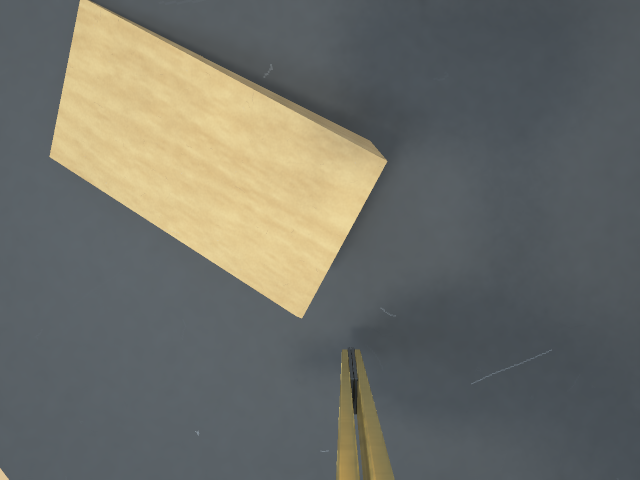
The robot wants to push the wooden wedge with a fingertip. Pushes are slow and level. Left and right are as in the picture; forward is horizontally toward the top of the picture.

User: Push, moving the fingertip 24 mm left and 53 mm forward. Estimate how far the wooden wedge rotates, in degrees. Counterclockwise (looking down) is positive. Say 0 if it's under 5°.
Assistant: 0

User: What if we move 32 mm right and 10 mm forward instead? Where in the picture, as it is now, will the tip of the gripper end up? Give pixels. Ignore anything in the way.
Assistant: [430, 345]

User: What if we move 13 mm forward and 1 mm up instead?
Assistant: [351, 339]
